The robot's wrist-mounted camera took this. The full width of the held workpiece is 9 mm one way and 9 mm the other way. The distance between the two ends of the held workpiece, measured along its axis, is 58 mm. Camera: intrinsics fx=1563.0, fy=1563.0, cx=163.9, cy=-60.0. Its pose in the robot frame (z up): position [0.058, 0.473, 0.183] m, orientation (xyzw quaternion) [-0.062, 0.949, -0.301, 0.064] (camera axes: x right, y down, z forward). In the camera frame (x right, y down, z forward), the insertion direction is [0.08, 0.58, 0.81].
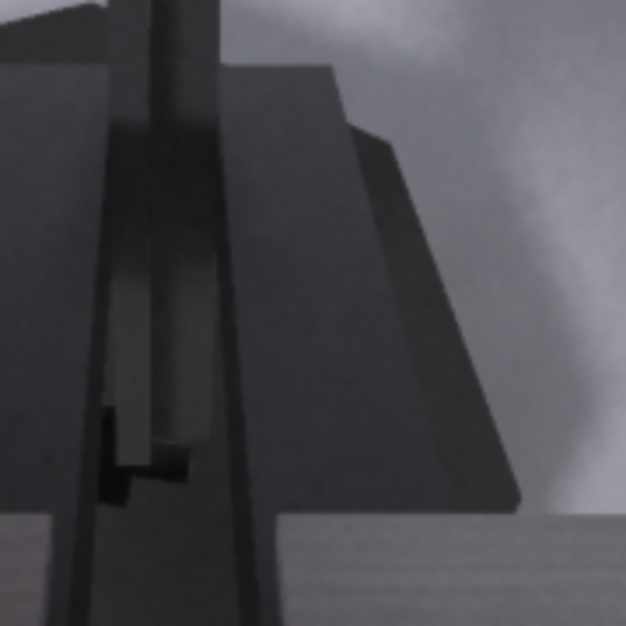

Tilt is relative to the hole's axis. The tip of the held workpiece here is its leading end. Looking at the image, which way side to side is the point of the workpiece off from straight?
Left
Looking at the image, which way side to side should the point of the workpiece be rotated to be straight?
Right
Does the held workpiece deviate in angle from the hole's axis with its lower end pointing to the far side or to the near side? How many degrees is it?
near side, 19°
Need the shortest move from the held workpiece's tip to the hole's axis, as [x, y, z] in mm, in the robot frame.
[3.6, -0.6, 0.0]
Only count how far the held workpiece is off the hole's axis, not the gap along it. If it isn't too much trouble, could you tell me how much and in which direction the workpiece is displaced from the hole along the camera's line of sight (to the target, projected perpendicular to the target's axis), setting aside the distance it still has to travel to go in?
2.0 mm toward the camera
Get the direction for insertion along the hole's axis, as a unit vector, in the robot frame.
[0.00, 0.00, -1.00]
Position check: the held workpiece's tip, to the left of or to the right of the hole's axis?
right
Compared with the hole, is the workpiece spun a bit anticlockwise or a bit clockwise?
anticlockwise
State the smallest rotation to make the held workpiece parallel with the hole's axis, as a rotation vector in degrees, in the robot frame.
[-22, 1, 0]
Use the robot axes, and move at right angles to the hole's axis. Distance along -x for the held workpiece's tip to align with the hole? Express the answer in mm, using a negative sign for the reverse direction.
-3.6
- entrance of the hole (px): (141, 457)
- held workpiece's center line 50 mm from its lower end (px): (164, 20)
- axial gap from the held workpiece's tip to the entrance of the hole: 11.6 mm
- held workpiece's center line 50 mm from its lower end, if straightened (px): (106, 207)
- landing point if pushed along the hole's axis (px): (173, 467)
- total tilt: 22°
